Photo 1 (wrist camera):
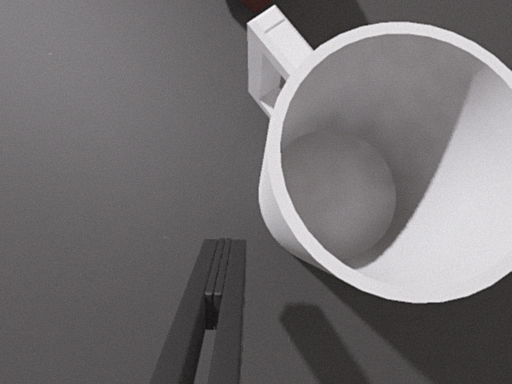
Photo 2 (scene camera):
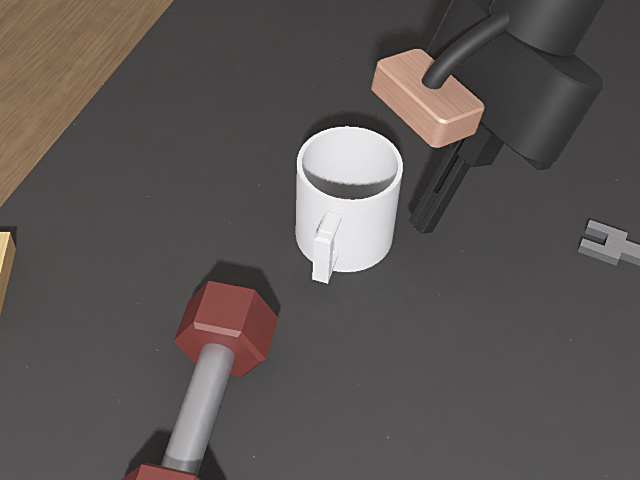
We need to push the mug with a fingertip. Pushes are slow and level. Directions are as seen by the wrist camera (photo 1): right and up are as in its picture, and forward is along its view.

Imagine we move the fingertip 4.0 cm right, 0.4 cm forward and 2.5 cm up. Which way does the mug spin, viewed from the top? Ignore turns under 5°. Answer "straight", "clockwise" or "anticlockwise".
straight
